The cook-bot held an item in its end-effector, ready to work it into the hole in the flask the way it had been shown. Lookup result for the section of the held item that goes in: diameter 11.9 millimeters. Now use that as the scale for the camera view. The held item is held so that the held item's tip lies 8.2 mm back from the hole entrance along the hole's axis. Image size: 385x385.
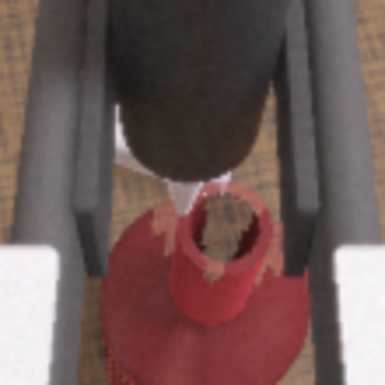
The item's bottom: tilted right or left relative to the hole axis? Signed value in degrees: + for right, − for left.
+1
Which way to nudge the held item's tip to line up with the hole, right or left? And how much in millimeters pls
Right, 8.2 mm
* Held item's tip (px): [182, 209]
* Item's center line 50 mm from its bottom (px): [192, 93]
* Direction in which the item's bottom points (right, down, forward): [-0.04, 0.49, 0.87]
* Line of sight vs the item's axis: 18°
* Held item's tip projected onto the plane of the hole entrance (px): [180, 223]
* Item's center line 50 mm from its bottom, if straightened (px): [198, 94]
